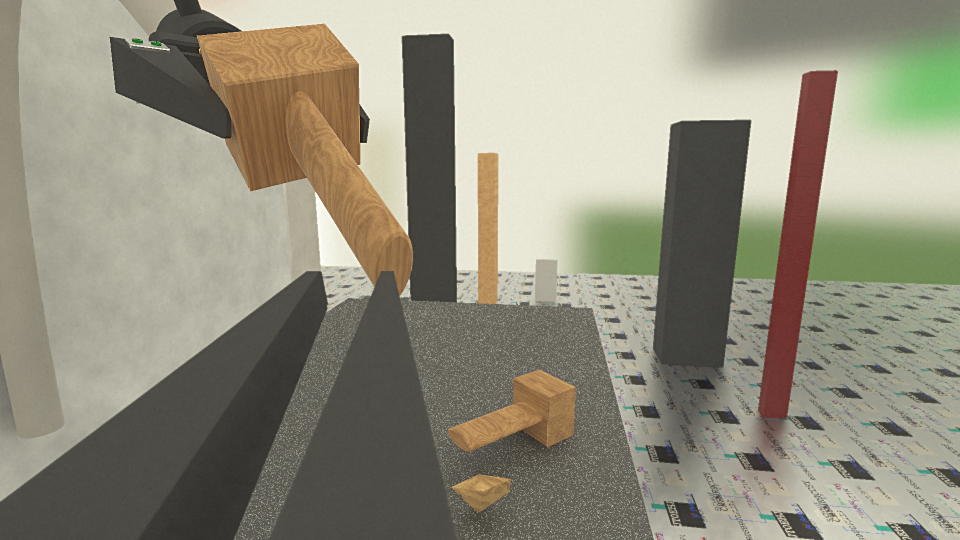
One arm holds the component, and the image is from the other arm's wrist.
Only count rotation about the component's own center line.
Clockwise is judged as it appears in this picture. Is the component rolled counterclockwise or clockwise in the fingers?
counterclockwise

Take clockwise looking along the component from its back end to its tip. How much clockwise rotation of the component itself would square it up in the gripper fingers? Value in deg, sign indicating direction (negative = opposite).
-16

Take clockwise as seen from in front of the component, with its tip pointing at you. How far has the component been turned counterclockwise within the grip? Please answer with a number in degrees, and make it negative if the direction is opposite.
16
